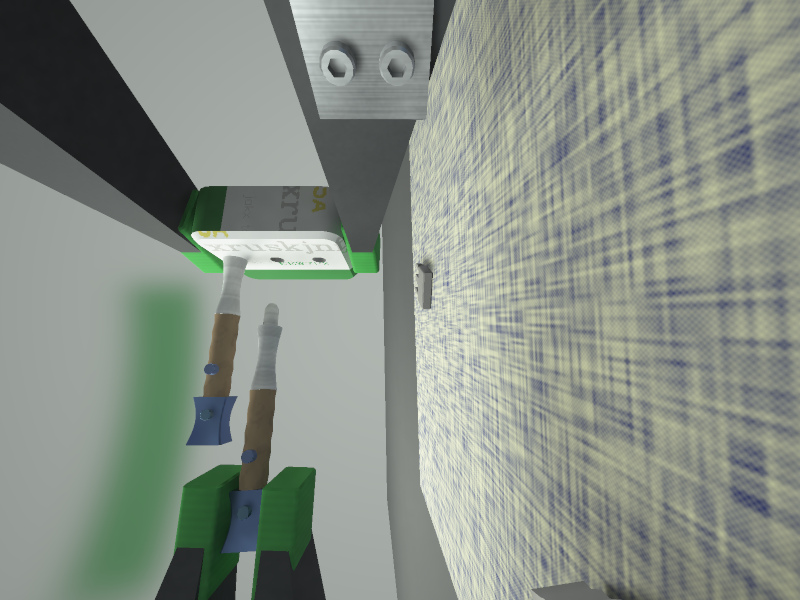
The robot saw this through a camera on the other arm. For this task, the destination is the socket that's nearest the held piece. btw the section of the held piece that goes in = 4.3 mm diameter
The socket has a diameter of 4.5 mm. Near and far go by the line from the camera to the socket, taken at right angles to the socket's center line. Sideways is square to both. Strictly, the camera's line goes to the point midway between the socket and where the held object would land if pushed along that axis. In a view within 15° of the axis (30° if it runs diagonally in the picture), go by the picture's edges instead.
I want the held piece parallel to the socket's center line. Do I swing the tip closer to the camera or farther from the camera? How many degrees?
7 degrees closer

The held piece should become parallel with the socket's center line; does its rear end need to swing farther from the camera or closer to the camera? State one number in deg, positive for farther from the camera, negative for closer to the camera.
+7

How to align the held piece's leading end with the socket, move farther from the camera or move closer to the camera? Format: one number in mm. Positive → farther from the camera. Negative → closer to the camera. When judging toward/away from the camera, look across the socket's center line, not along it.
+0.1

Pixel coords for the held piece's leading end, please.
[272, 304]

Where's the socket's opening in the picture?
[277, 259]

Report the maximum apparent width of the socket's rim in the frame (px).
15

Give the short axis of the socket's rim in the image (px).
5

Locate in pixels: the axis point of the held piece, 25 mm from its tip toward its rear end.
[264, 383]

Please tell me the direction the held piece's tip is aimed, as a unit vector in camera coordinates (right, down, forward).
[-0.05, -0.94, 0.35]

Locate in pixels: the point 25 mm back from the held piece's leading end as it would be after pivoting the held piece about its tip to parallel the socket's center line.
[264, 384]

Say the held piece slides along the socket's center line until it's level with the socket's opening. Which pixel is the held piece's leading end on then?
[277, 259]
